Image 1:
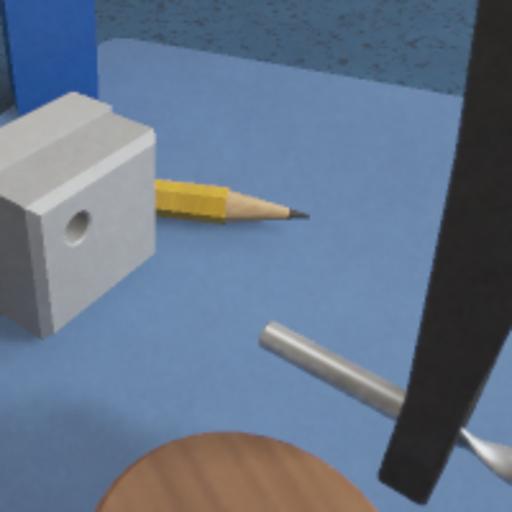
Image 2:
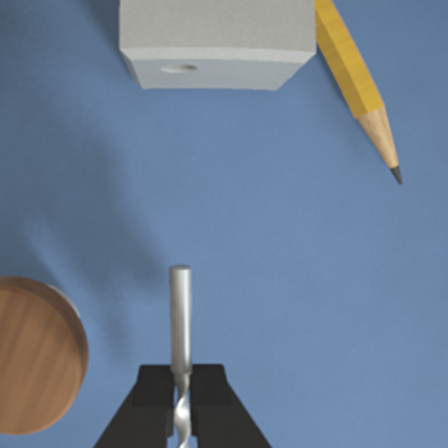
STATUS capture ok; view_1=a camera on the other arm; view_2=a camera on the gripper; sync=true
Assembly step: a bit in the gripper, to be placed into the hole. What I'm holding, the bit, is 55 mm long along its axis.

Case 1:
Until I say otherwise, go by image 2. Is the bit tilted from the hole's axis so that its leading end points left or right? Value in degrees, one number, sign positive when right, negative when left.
0
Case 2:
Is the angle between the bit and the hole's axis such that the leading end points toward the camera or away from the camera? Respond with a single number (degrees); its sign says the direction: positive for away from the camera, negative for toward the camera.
-1
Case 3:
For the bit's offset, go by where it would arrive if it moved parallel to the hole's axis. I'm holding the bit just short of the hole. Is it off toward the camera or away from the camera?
It's off away from the camera.
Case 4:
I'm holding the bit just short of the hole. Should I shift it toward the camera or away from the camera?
I should shift it toward the camera.
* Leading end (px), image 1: [264, 332]
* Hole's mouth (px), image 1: [78, 228]
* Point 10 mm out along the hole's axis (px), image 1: [116, 248]
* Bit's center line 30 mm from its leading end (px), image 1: [445, 430]
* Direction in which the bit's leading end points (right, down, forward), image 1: [-0.77, -0.37, 0.52]
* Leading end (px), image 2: [180, 265]
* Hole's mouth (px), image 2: [178, 68]
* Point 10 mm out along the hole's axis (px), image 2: [179, 113]
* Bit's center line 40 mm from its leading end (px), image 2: [182, 428]
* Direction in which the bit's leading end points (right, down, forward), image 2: [-0.01, -0.96, -0.28]
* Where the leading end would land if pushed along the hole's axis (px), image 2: [178, 70]
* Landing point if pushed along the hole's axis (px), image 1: [78, 235]
